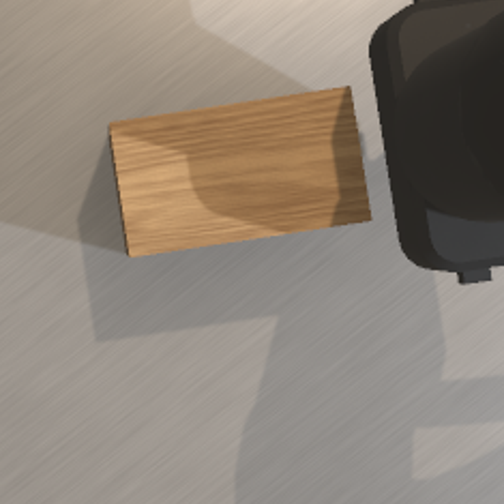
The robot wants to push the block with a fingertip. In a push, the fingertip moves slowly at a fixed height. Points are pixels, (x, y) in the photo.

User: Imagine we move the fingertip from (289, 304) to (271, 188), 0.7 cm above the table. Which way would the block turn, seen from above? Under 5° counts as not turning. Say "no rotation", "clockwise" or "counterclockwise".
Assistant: counterclockwise
